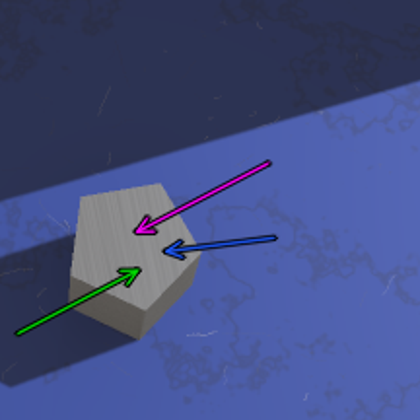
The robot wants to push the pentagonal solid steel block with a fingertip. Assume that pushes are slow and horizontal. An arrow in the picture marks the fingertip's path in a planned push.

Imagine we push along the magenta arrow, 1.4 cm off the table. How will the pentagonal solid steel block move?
It slides, and turns counterclockwise by about 15° (seen from above).
